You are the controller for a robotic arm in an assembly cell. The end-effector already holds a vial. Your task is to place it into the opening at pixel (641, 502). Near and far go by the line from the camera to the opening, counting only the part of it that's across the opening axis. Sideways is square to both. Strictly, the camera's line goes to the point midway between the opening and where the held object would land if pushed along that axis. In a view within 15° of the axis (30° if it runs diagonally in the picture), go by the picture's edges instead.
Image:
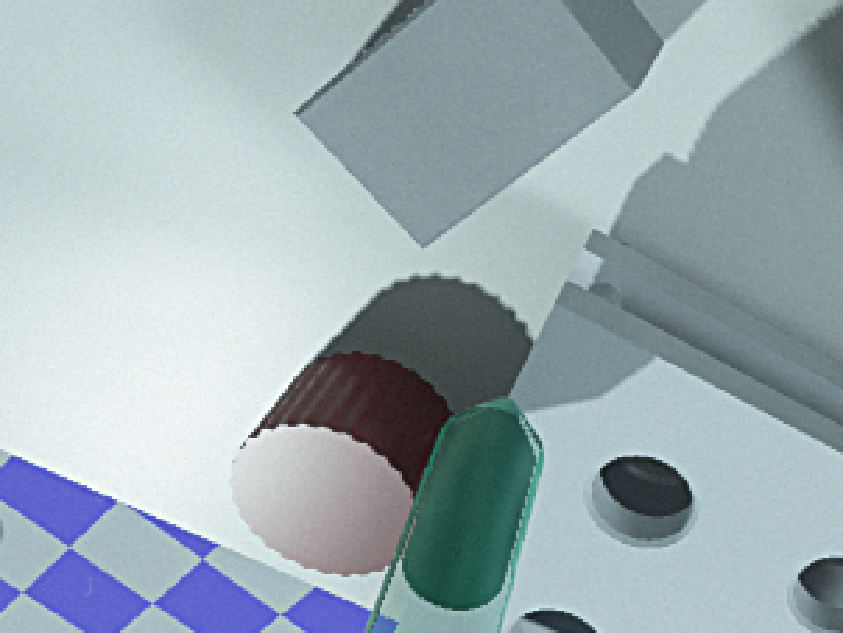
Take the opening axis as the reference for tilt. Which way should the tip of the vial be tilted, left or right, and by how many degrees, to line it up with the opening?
Right, 5.0 degrees
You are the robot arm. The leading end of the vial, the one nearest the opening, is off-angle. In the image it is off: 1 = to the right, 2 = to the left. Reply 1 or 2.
2
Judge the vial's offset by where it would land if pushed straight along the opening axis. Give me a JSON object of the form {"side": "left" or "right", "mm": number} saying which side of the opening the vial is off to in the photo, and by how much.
{"side": "left", "mm": 21}
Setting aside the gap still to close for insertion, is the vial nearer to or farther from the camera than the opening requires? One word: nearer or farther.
nearer
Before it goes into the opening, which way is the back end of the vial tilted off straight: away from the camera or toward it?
The back end is tilted 4.0° toward the camera.
